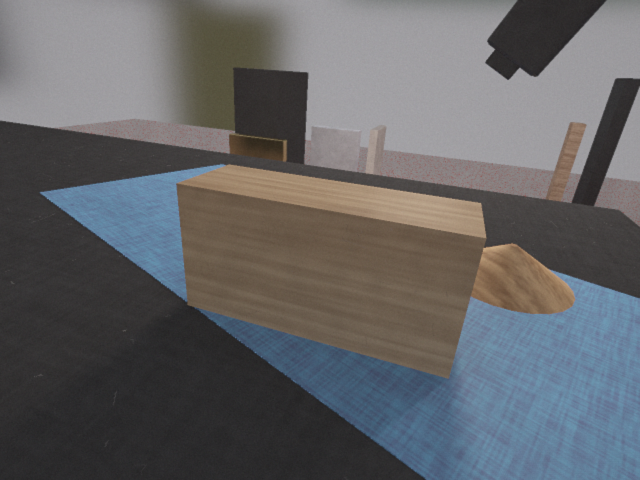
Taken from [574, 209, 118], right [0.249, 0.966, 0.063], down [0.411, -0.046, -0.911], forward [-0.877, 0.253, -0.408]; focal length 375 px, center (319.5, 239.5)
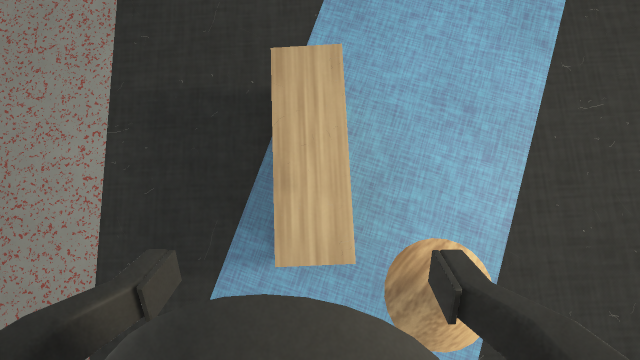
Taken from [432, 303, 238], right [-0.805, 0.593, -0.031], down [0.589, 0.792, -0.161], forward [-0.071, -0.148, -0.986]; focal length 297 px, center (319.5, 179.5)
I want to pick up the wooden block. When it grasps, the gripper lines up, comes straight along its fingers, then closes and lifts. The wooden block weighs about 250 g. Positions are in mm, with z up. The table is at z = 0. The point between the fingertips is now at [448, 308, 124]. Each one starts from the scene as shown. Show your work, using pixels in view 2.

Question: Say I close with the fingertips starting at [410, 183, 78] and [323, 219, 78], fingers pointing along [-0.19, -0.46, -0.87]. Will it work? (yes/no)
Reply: Open fingertips: [239, 42] and [391, 6]
Their height above the table: 78 mm
Way in: clear.
Between the pads: nothing. They close 10 mm short of it.
Answer: no

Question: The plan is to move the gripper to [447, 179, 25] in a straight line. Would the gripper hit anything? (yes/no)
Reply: Path of the gripper's tip: [302, 265] to [217, 109]
Height above the table: 124 mm to 25 mm
After 88 mm, a finger hits the wooden block at [339, 165].
Answer: yes

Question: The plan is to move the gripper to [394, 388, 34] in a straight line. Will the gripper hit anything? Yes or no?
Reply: Path of the gripper's tip: [302, 265] to [455, 300]
Height above the table: 124 mm to 34 mm
Nothing is in the way.
Answer: No

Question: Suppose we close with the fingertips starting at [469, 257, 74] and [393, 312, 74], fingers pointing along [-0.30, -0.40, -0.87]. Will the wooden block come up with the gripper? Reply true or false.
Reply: Open fingertips: [227, 201] and [396, 200]
Their height above the table: 74 mm
Way in: clear.
Between the pads: nothing. They close 5 mm short of it.
Answer: false

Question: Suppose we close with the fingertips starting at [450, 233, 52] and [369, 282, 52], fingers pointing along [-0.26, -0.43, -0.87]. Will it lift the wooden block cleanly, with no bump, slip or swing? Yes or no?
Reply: Open fingertips: [243, 157] and [388, 144]
Their height above the table: 52 mm
Way in: clear.
The fingers overlap it by 21 mm from their tips.
Width at the pads: 45 mm
Once gripped, the pads press on it head-on.
Weight: about 250 g
Center of mass: [313, 161]
The pads can hold that.
Answer: Yes
